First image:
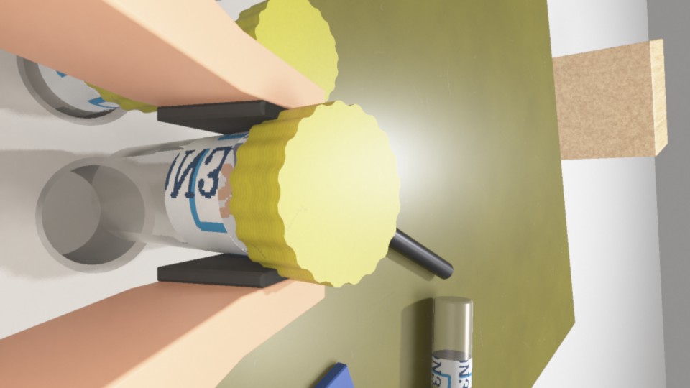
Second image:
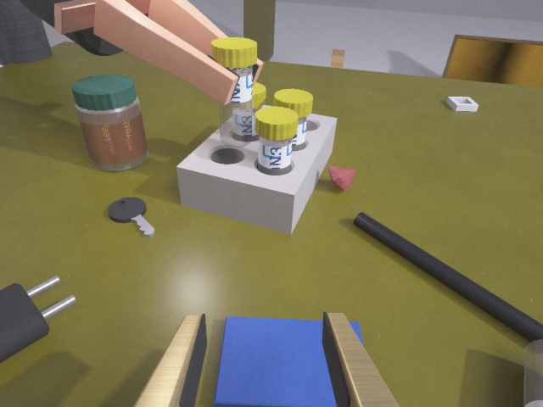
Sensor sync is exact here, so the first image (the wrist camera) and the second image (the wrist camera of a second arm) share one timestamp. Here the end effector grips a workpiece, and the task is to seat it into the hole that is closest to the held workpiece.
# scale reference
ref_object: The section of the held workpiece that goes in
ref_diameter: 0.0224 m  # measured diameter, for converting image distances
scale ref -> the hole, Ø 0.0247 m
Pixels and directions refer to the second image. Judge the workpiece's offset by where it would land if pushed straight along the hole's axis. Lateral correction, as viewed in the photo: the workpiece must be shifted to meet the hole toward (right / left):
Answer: Left
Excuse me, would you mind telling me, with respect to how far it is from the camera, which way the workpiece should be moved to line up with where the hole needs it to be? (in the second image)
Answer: Nearer the camera
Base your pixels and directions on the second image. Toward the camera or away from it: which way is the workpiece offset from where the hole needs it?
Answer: Away
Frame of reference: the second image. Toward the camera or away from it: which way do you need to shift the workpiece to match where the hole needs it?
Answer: Toward
